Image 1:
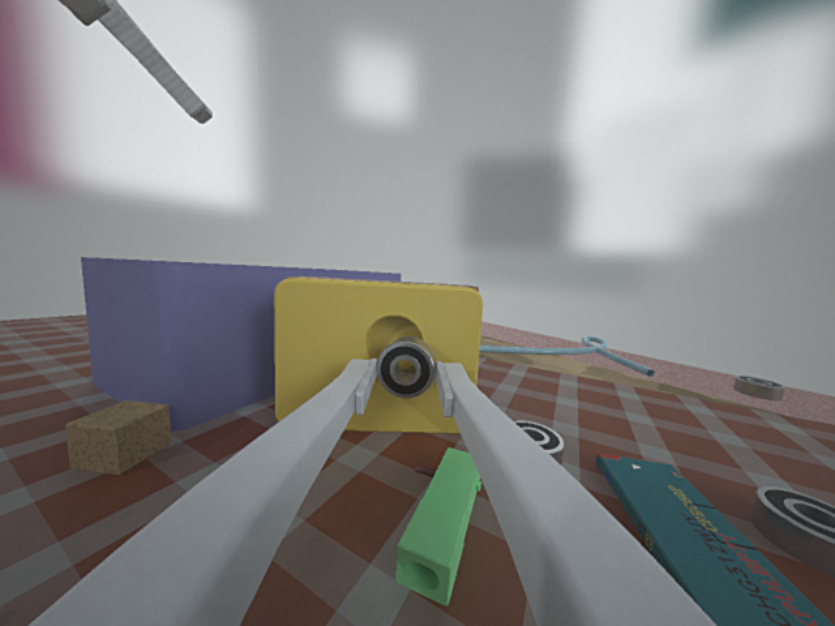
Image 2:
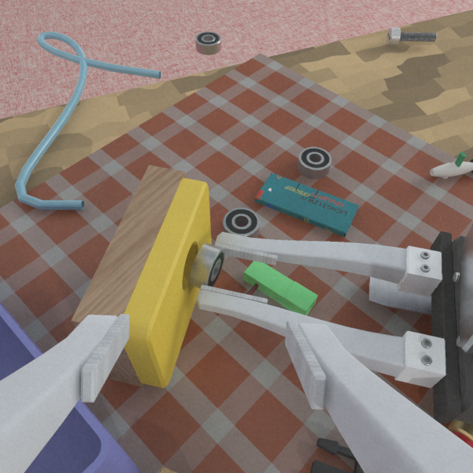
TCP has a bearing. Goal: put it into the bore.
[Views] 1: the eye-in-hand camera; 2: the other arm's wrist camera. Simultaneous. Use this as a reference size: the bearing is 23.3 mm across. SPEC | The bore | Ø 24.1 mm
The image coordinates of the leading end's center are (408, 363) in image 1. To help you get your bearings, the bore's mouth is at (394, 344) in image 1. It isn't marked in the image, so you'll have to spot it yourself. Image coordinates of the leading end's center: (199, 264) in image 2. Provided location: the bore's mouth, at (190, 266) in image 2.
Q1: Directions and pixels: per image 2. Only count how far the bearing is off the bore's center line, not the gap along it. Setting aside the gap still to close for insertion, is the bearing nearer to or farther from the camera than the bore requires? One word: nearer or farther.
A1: farther

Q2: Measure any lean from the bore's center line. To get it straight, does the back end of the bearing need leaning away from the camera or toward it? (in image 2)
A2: Away from the camera

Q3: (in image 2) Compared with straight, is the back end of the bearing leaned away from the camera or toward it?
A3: Toward the camera

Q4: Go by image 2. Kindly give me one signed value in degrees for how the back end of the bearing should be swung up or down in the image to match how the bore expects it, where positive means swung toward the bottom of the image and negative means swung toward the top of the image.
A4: -8°

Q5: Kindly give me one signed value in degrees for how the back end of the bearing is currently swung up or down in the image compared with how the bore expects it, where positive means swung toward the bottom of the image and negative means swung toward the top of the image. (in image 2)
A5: +8°

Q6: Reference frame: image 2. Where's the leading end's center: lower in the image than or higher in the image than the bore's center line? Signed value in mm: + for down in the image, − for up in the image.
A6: -2.0

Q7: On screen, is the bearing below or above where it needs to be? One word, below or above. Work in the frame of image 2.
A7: above
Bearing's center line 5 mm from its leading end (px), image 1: (406, 367)
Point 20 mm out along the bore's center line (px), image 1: (390, 357)
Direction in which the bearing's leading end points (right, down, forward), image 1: [0.12, -0.12, 0.99]
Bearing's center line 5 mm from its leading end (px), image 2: (208, 267)
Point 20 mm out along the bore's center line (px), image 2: (229, 274)
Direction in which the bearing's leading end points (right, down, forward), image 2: [-0.92, -0.32, 0.21]
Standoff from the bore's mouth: 2.4 mm
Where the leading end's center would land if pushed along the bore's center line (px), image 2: (195, 263)
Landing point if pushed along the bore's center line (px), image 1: (409, 361)
